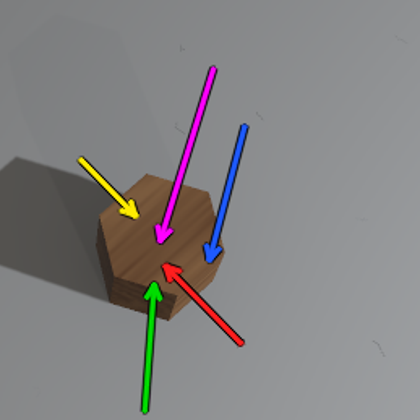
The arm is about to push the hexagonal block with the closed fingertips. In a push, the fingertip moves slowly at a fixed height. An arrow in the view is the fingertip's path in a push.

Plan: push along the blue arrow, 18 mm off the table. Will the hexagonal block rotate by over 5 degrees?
Yes.

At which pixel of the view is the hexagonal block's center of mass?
(157, 249)

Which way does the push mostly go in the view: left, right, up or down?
down

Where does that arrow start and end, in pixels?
From (244, 126) to (209, 259)
